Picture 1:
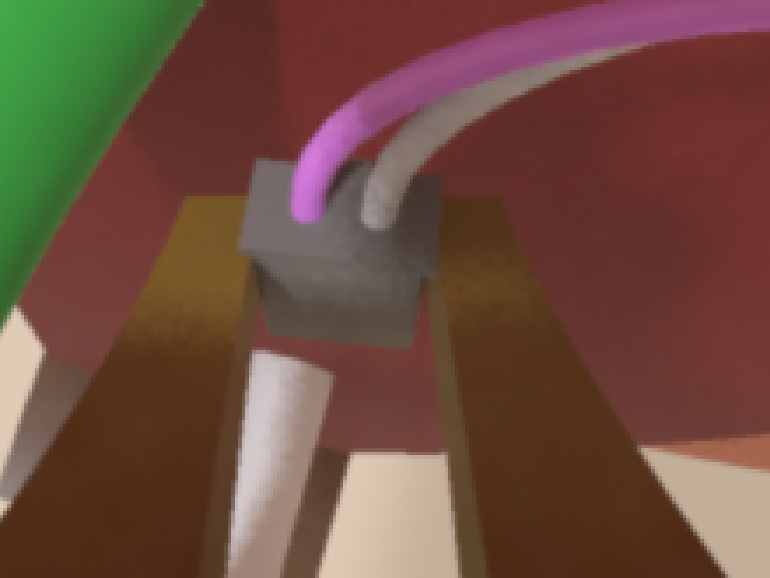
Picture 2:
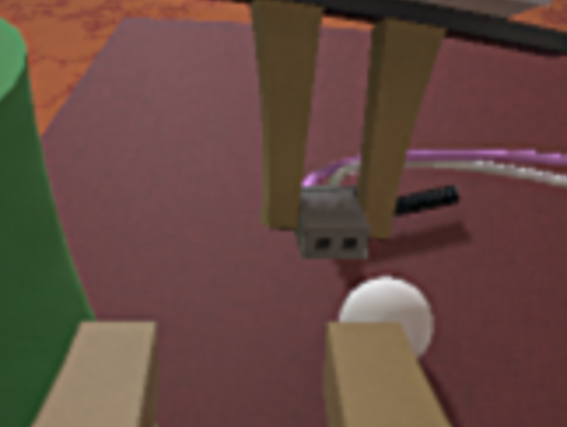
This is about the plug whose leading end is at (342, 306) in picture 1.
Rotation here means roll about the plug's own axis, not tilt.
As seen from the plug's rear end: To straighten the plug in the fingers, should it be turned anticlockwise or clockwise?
Anticlockwise
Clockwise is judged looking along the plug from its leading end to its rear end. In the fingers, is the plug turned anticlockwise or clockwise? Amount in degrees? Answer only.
6° anticlockwise
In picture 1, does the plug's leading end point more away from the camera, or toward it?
Away
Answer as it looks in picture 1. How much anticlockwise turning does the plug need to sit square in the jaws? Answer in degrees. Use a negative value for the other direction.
6
